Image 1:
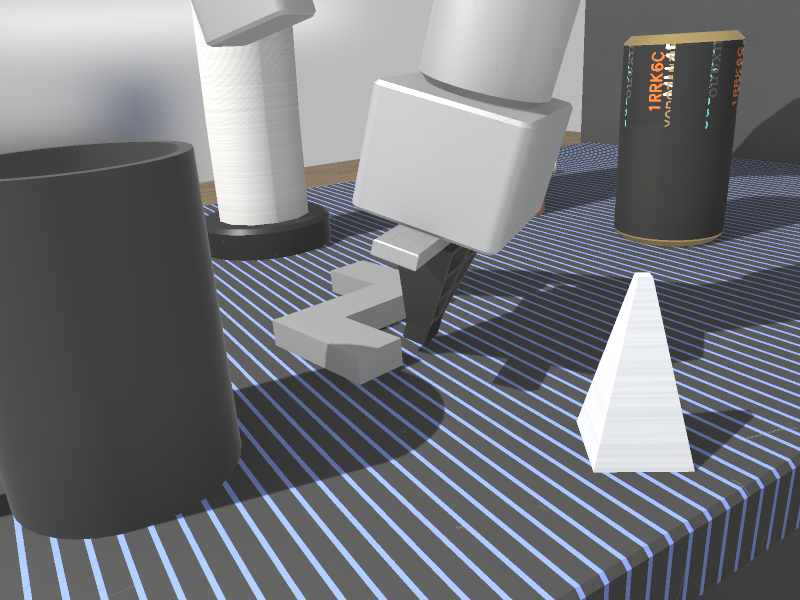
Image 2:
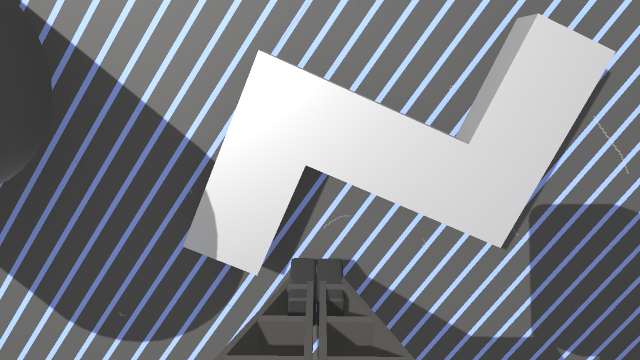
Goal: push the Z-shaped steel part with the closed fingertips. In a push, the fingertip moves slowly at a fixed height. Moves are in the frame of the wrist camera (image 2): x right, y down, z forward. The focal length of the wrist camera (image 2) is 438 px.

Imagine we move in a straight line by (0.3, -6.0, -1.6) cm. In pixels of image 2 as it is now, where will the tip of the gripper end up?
(325, 63)

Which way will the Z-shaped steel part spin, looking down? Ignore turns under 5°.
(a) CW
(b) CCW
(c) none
a
